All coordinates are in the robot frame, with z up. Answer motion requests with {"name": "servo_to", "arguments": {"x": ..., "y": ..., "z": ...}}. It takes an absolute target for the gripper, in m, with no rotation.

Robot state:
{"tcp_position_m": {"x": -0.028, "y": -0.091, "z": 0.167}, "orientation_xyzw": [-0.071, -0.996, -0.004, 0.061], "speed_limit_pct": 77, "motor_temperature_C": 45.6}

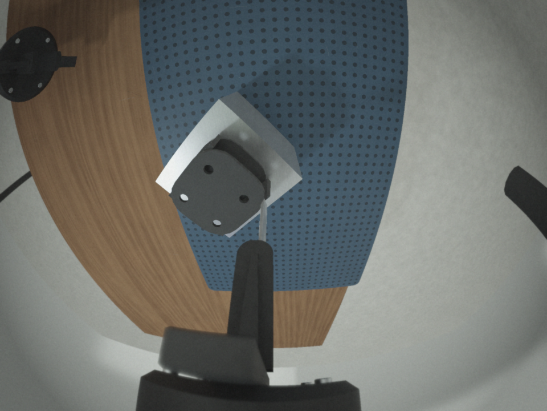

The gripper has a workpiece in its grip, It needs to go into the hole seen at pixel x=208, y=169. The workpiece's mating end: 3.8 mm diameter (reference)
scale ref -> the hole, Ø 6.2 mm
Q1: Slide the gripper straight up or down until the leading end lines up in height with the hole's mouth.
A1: {"name": "servo_to", "arguments": {"x": -0.028, "y": -0.091, "z": 0.167}}

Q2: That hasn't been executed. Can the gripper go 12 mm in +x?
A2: {"name": "servo_to", "arguments": {"x": -0.016, "y": -0.091, "z": 0.167}}
